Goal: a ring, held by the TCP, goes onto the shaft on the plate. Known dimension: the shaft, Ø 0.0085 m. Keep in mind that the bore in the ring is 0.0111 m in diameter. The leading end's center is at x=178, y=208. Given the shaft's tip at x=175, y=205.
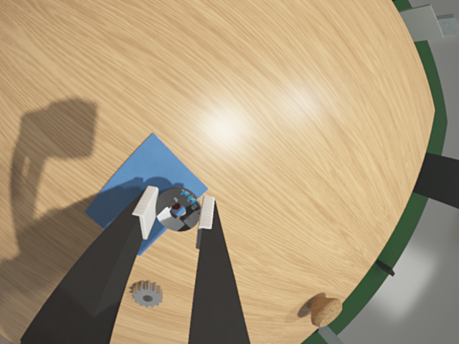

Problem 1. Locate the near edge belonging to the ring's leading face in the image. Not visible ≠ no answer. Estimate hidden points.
x=175, y=186
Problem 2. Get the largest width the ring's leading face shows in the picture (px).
45
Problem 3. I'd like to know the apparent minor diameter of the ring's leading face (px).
40
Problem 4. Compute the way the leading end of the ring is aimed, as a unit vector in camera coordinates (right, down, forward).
[-0.06, -0.19, 0.98]
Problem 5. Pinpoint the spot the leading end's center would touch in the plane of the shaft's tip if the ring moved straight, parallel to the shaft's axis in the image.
x=178, y=204
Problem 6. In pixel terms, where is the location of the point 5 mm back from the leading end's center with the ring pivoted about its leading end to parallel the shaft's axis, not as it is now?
x=179, y=211
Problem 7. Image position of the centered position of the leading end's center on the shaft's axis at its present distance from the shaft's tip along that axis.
x=176, y=208
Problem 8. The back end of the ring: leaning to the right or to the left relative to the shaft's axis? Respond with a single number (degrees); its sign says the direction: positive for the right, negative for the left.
-14.5
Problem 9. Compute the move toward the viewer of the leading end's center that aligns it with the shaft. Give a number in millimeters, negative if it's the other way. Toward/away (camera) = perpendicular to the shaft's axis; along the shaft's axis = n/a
-0.1
